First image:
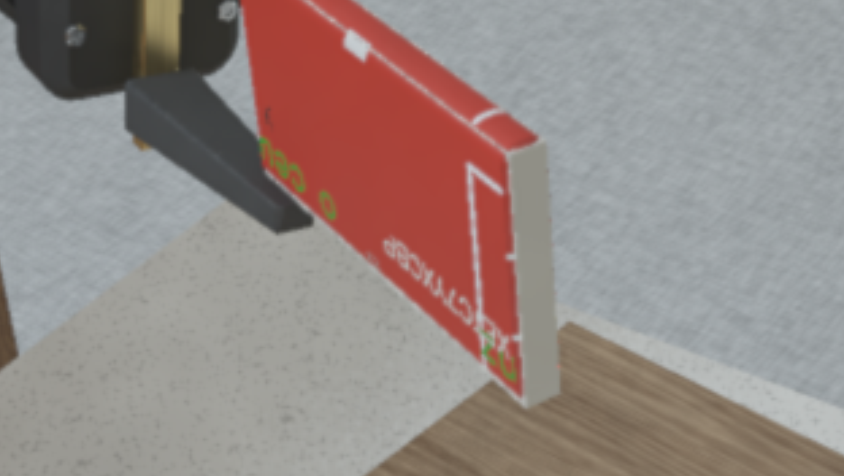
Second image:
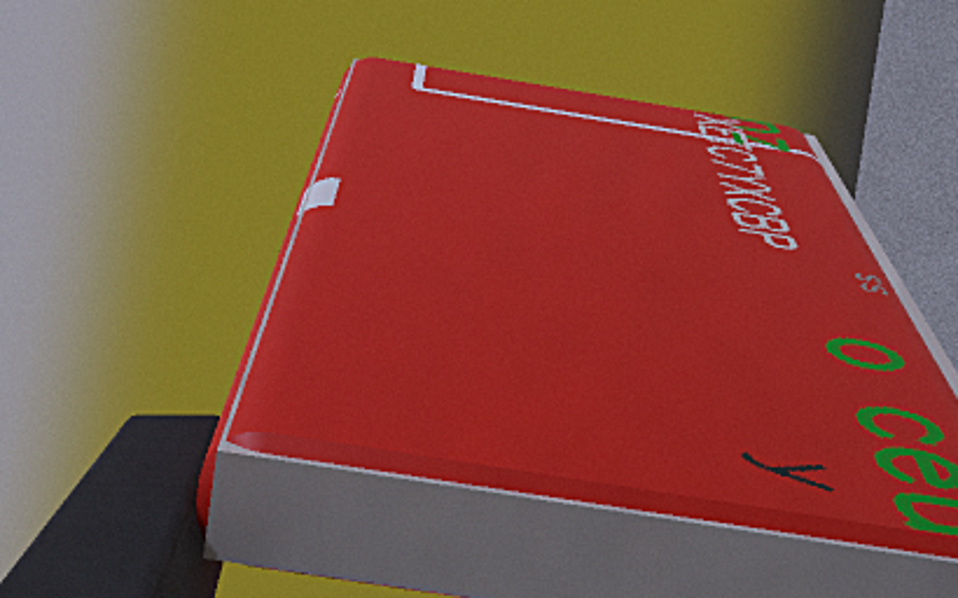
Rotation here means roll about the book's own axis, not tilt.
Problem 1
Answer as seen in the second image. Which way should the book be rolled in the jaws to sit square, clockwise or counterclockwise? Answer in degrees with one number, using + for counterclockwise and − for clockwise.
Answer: 10
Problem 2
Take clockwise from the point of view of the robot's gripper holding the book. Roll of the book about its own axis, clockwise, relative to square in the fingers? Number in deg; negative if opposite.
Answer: 10
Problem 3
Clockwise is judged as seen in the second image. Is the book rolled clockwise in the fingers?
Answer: yes
